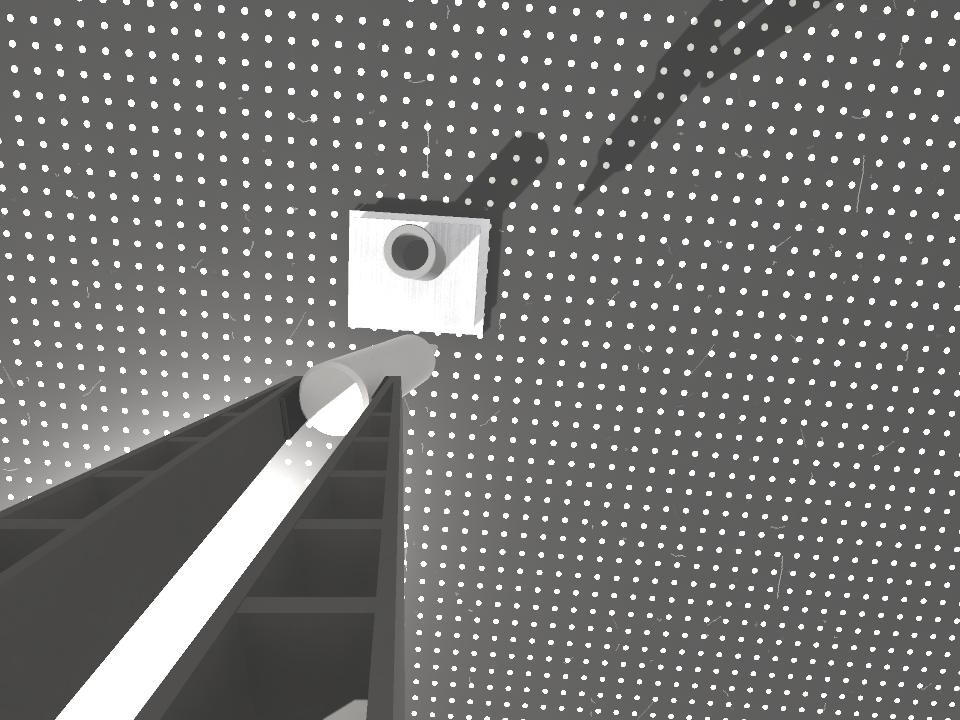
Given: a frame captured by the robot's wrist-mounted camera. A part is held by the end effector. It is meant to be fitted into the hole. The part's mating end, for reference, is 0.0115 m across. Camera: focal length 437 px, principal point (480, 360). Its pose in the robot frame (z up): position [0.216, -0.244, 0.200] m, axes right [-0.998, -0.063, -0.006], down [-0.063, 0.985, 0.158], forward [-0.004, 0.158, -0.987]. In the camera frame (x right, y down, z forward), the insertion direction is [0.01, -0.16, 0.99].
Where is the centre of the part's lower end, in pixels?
(435, 347)
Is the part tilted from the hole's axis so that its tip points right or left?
right
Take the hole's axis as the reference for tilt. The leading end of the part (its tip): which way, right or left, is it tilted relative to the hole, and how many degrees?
Right, 11°
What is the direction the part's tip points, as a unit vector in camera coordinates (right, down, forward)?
[0.19, -0.18, 0.97]
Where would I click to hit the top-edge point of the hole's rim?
(409, 232)
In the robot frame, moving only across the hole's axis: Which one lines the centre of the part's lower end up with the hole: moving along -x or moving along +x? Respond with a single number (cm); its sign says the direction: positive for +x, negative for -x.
1.36
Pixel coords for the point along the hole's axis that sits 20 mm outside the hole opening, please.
(400, 246)
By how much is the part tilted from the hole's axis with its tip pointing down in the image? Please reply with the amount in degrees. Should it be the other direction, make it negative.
-1
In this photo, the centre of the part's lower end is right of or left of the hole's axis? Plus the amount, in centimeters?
right, 1.12 cm
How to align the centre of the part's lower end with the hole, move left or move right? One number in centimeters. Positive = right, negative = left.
-1.12
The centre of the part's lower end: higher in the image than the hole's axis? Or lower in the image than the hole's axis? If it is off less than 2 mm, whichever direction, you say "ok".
lower
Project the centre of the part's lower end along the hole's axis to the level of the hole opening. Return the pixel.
(438, 342)
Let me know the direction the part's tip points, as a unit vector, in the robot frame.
[-0.18, -0.03, -0.98]
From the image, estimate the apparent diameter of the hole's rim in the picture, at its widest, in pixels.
38 px
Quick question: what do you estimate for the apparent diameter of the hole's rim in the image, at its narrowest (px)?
37 px
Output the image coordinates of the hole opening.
(409, 251)
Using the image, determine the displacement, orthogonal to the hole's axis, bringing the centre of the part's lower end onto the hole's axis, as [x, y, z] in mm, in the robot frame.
[13.6, -36.4, 0.0]
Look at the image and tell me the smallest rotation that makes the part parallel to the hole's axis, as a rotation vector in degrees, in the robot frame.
[2, -10, 0]
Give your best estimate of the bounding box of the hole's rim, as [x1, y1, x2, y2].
[391, 232, 428, 270]
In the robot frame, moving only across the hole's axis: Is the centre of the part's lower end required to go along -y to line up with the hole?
yes
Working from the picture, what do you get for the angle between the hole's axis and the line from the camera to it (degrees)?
10°
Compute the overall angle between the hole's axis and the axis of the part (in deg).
11°
